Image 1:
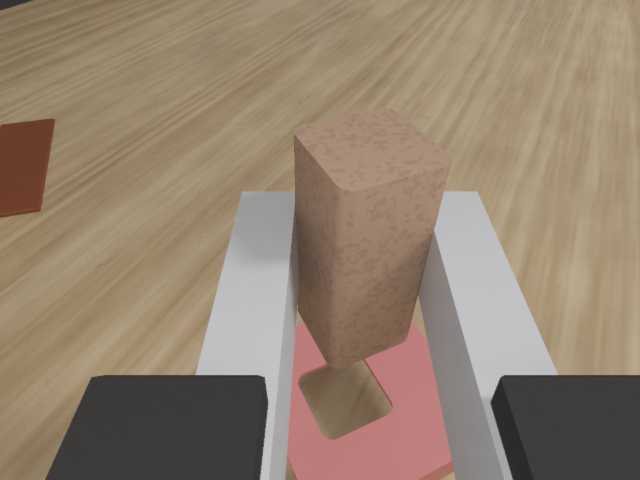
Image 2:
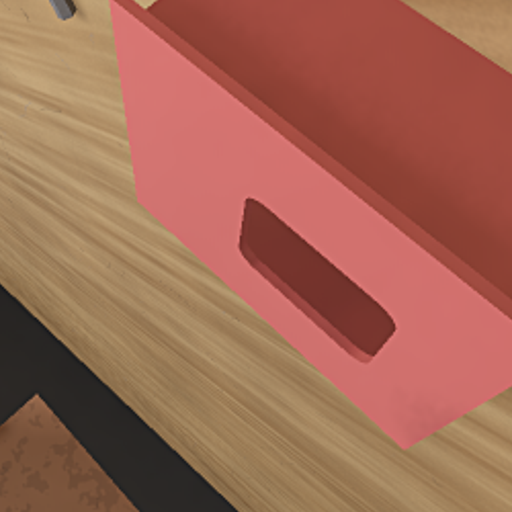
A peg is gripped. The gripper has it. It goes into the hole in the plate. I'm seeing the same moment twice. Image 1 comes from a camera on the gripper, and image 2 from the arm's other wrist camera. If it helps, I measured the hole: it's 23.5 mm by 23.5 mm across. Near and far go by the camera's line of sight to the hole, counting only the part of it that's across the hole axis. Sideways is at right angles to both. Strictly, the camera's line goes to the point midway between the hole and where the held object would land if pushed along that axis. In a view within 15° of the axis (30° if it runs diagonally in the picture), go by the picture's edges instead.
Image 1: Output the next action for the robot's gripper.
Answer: It's lined up and straight, so slide it straight in.
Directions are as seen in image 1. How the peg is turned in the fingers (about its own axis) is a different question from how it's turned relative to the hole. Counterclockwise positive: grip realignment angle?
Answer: -26°
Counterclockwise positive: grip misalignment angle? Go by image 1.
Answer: +26°
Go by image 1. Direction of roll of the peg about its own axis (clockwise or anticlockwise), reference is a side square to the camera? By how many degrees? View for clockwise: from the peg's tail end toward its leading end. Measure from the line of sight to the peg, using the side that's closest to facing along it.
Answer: anticlockwise, 33°
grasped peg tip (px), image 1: (351, 321)
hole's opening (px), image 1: (344, 393)
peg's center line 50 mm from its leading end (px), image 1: (369, 153)
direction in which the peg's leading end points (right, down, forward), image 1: [-0.03, 0.73, 0.69]
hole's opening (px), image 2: (308, 283)
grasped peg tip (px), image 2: (103, 471)
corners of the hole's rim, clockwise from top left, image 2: (246, 190), (401, 323), (364, 368), (237, 253)
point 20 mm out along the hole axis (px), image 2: (196, 384)
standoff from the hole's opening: 36.6 mm
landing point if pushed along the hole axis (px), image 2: (310, 284)
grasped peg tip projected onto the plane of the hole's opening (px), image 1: (343, 394)
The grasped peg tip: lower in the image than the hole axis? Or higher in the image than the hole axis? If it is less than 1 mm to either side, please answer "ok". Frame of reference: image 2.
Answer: ok
